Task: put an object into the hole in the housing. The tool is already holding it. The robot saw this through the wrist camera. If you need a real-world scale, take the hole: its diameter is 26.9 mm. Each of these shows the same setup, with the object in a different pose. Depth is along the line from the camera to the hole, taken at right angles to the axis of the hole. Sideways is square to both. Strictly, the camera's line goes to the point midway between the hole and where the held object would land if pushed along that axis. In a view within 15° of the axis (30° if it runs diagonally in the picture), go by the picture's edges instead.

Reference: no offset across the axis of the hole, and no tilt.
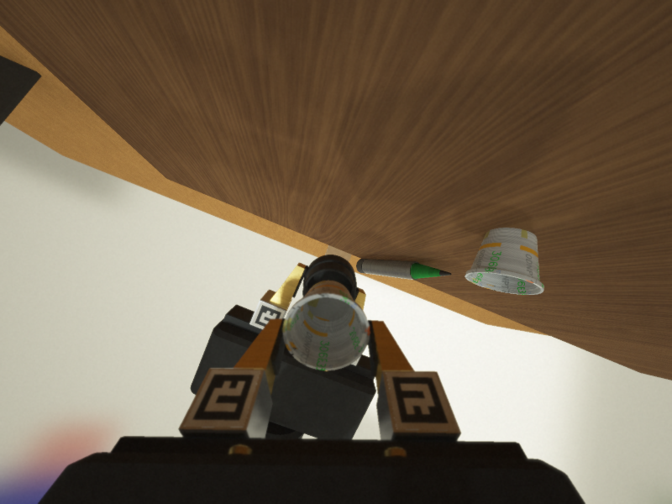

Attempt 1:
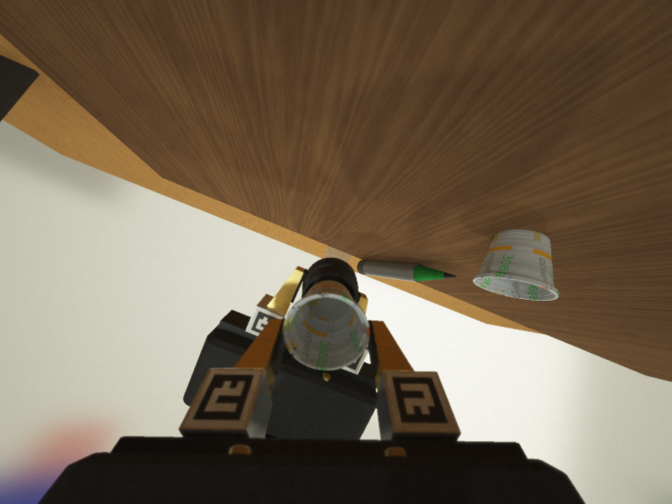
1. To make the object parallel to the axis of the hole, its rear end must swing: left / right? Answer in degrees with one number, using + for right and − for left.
0
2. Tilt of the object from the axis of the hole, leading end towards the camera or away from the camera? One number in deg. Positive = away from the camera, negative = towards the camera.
0
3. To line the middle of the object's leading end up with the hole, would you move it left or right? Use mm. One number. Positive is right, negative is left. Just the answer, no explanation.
0.4
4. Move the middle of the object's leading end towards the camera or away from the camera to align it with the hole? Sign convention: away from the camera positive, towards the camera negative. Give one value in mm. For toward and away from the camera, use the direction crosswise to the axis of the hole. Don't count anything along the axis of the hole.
-0.1
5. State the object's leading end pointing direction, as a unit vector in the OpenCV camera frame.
[0.00, -0.25, 0.97]

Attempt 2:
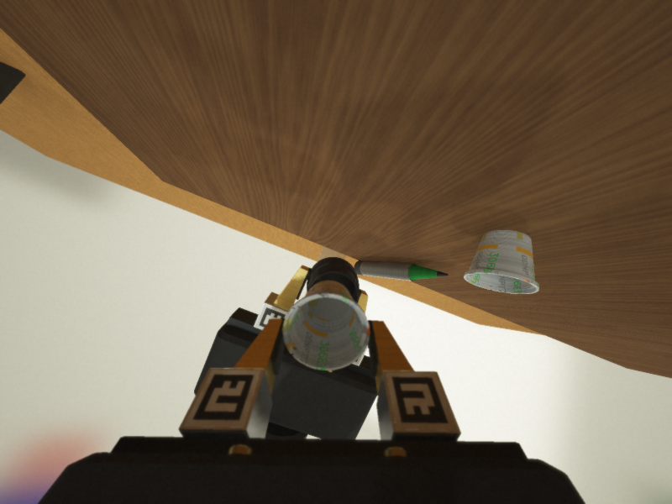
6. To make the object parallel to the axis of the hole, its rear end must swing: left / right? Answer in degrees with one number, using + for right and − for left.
2
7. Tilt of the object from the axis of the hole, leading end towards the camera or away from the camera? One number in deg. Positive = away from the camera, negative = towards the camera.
-1
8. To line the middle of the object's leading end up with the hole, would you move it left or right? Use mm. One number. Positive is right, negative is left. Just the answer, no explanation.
2.5
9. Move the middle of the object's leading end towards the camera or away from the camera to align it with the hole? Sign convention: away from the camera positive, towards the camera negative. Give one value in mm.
1.8
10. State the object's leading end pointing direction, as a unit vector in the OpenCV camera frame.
[0.00, -0.25, 0.97]

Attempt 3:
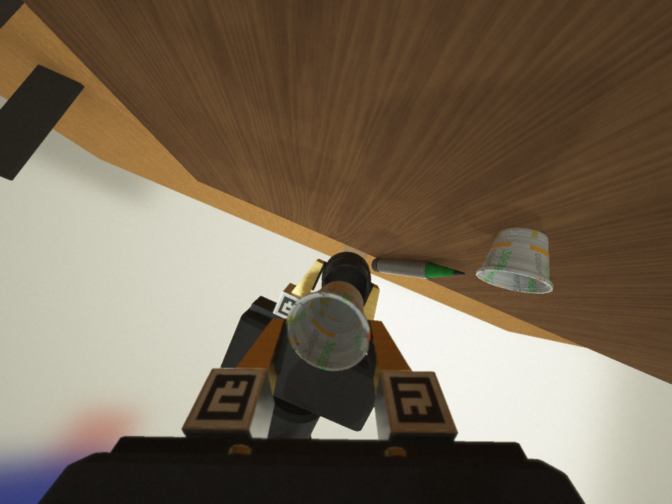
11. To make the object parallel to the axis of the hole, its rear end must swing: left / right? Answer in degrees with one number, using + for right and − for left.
8
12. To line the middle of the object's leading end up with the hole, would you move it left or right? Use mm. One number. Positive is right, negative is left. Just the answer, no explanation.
2.0
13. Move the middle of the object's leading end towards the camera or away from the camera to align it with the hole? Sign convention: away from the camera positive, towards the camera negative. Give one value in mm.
0.4
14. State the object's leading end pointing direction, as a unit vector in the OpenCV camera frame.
[0.22, -0.23, 0.95]

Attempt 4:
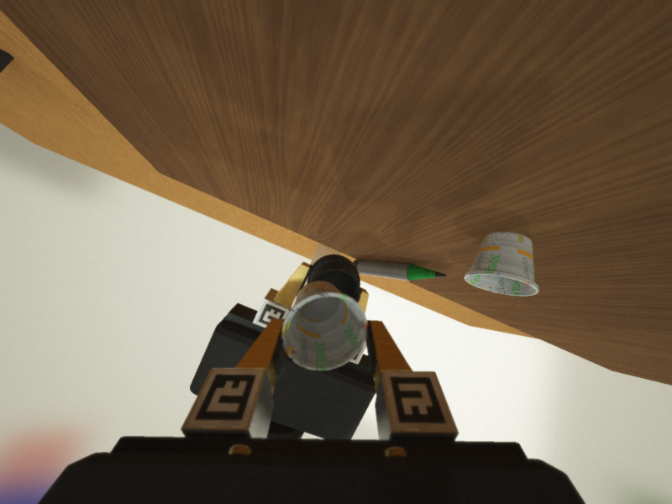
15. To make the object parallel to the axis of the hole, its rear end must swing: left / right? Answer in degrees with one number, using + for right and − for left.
-8
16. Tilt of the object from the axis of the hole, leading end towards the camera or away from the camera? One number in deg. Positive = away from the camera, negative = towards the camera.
1
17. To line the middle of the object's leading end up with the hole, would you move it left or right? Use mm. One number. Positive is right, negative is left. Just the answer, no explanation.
8.7
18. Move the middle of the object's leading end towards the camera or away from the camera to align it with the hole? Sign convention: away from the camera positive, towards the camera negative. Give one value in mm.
-0.1
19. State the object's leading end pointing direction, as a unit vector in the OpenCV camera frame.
[-0.18, -0.23, 0.96]

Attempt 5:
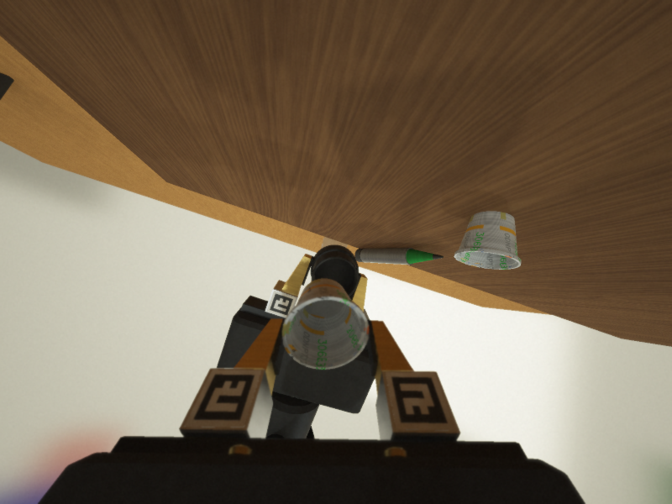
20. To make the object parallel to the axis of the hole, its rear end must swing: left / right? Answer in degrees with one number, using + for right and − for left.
-3
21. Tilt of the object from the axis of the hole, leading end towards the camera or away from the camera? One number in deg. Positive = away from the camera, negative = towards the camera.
-3
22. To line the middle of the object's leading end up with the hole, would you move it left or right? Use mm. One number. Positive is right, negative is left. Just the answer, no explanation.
6.7
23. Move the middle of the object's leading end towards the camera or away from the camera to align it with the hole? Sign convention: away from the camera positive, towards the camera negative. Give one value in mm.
0.2
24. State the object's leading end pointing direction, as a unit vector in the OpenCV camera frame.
[-0.09, -0.32, 0.94]

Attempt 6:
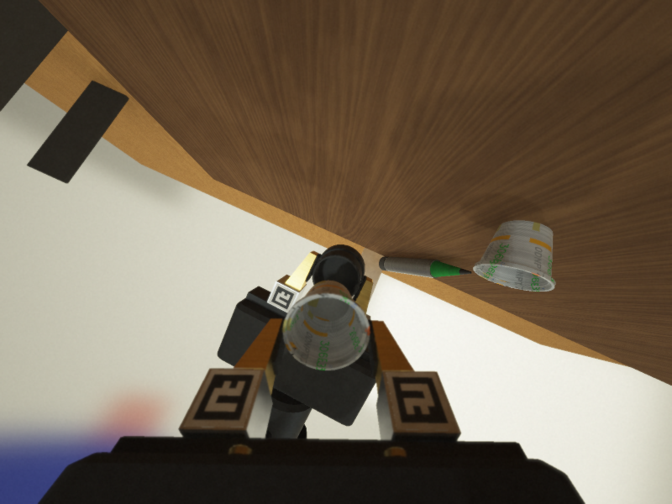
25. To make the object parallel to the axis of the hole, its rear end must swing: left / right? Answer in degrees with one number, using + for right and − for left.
-9
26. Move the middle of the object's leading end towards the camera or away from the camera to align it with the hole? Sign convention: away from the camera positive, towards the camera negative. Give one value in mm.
-4.1
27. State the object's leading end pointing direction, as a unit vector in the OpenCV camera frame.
[0.00, -0.25, 0.97]

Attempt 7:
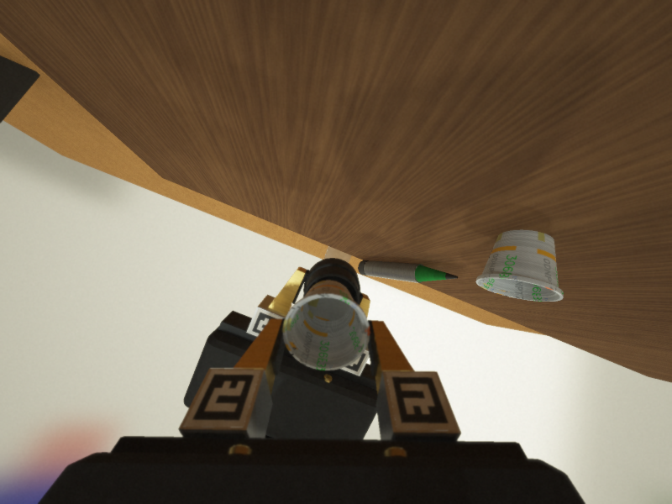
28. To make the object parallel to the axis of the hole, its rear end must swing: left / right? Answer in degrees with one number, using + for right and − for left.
0
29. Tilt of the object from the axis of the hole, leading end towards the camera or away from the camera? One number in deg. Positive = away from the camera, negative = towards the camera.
0
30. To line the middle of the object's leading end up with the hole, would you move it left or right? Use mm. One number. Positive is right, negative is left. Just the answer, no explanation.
1.4
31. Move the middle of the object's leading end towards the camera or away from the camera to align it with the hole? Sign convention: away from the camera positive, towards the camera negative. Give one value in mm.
-0.1
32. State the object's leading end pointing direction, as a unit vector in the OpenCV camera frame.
[0.01, -0.25, 0.97]
